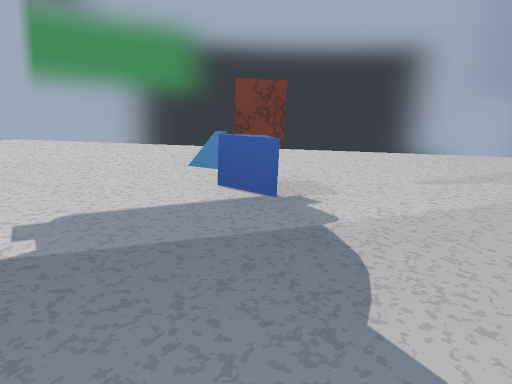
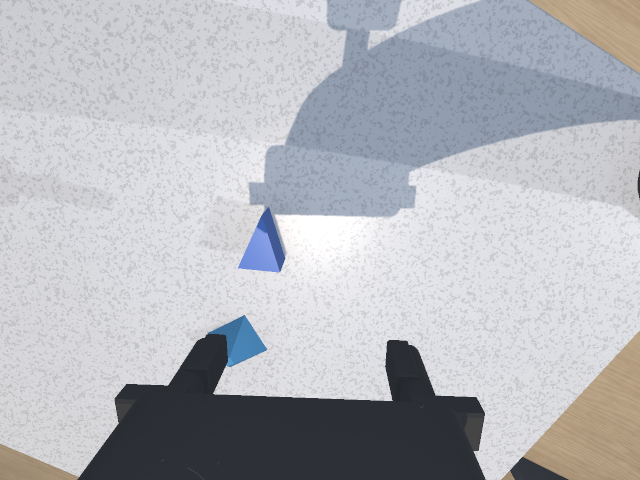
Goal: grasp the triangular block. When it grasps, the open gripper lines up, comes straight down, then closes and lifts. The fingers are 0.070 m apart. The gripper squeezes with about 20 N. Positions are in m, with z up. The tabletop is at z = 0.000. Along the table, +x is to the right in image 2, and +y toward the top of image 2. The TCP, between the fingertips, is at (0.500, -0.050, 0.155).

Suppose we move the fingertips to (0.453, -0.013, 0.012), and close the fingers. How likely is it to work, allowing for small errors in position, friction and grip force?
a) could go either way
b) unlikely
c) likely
c

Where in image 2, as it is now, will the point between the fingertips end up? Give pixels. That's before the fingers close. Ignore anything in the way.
(258, 204)

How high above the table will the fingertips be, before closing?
0.012 m

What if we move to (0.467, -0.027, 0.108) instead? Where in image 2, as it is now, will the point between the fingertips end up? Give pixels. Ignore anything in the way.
(250, 264)

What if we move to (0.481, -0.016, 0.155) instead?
(260, 279)

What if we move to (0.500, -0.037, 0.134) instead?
(309, 304)

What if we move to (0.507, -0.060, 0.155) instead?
(320, 370)

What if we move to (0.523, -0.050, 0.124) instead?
(354, 317)

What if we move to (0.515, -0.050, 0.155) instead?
(338, 351)

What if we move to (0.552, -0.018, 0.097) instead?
(405, 244)

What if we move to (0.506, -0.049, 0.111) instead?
(321, 304)
